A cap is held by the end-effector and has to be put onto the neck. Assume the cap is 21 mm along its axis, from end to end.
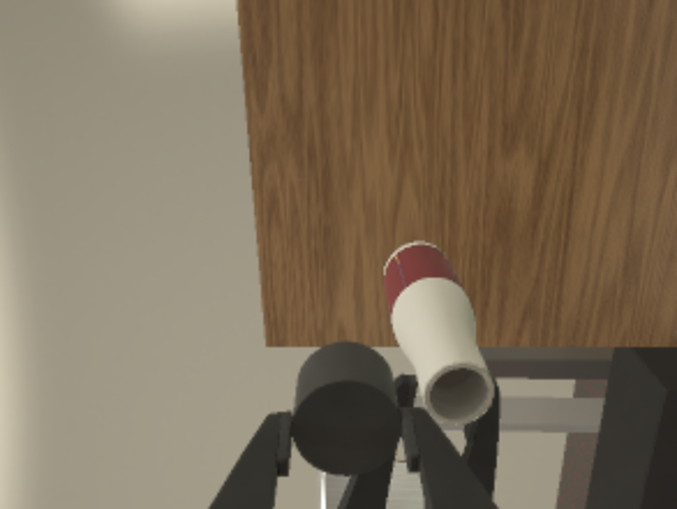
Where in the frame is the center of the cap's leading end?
(345, 386)
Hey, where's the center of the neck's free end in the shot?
(458, 394)
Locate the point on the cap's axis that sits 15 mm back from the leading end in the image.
(346, 416)
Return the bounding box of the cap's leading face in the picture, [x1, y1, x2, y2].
[296, 341, 393, 428]
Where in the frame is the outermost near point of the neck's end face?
(454, 363)
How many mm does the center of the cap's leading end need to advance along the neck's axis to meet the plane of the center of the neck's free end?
4.0 mm
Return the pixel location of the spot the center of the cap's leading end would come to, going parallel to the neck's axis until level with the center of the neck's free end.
(344, 379)
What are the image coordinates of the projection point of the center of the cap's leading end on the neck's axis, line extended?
(461, 402)
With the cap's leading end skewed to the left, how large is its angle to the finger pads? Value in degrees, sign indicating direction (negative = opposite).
0
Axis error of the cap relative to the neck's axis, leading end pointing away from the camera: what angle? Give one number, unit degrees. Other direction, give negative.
0
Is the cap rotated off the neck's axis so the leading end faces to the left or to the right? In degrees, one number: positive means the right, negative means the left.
0
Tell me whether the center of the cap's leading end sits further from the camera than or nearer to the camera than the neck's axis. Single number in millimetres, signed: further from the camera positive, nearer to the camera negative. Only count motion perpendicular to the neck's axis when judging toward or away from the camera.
-10.6
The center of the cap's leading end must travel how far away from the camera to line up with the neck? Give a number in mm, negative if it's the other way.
10.6
